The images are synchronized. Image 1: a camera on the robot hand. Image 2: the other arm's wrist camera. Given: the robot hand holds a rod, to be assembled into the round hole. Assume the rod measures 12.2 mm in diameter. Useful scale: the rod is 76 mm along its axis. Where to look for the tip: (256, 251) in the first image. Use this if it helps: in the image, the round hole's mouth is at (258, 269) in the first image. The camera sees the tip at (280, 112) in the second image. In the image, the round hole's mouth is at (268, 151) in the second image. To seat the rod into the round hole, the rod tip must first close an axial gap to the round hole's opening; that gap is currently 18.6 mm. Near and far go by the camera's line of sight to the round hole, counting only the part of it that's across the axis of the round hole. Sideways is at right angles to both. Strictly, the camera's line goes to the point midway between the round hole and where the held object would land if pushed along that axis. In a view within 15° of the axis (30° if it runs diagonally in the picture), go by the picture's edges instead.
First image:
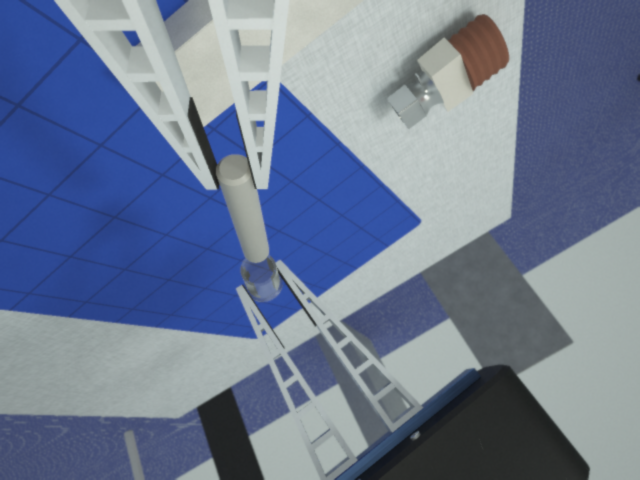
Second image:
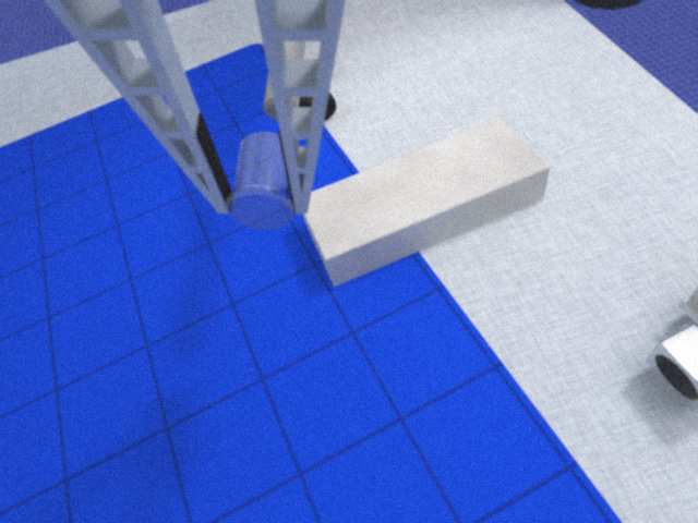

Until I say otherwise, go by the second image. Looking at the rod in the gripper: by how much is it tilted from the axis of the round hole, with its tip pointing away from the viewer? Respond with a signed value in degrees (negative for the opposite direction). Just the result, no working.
1
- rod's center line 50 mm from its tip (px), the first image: (243, 204)
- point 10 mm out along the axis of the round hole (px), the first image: (256, 262)
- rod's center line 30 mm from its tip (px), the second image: (288, 53)
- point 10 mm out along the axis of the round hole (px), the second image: (271, 128)
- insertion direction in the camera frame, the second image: [-0.02, 0.87, -0.49]
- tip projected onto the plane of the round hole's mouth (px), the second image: (275, 153)
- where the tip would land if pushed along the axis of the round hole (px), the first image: (260, 264)
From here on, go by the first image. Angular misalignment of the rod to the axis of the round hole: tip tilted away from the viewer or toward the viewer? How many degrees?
0°
